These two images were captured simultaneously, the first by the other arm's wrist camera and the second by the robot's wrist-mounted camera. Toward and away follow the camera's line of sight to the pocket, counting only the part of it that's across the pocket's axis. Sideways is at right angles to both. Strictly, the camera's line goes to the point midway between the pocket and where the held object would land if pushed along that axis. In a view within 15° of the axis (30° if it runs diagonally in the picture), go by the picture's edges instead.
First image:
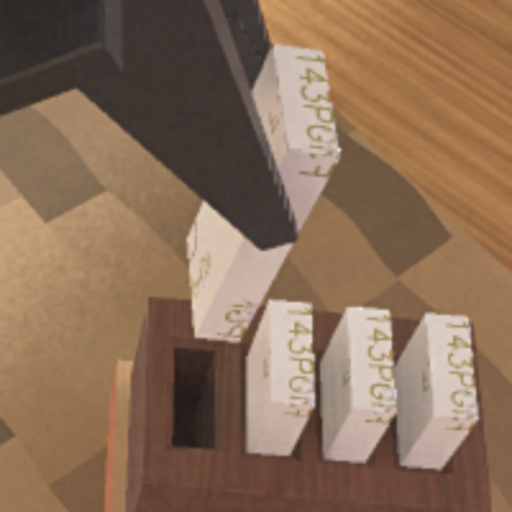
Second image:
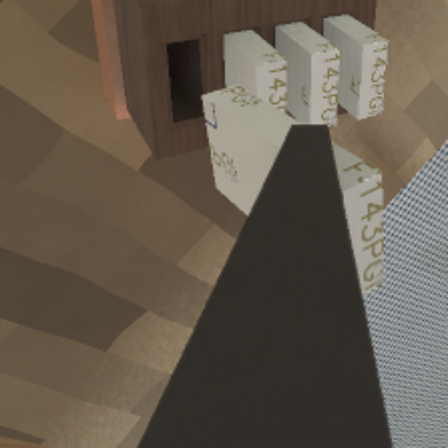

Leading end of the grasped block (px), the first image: (212, 289)
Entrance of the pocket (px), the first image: (195, 393)
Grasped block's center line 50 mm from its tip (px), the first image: (287, 135)
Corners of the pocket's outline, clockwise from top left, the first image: (175, 343), (217, 347), (216, 446), (173, 442)
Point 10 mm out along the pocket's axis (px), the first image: (202, 374)
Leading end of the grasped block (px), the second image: (225, 136)
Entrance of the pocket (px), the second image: (188, 83)
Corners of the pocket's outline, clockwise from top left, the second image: (168, 45), (201, 40), (206, 118), (175, 125)
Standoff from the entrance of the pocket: 42.5 mm
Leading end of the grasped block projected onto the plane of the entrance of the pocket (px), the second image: (178, 76)
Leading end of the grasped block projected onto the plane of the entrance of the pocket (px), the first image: (183, 381)
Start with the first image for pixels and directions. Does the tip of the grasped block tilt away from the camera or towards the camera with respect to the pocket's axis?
Towards
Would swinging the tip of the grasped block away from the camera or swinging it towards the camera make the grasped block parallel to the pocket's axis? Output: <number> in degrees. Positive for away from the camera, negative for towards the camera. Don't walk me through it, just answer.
7
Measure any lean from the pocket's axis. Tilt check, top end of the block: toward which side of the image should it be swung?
Left
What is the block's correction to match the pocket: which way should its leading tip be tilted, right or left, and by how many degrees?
Right, 6 degrees
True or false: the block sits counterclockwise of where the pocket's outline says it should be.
True.
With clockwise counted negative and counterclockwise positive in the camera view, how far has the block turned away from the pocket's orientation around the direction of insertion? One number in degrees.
+3°
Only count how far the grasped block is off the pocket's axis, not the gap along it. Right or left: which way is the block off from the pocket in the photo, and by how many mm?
Left, 3.8 mm
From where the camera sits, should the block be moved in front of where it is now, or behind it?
in front
